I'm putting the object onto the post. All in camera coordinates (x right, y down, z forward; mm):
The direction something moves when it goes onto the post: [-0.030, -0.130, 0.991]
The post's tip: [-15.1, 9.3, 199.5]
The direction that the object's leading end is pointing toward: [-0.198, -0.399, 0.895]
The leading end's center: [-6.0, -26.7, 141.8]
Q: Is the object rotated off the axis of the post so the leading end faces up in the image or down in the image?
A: up
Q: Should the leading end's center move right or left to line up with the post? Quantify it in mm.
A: left, 8 mm
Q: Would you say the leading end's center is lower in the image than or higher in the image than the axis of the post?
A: higher
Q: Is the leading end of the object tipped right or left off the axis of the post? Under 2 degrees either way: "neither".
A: left
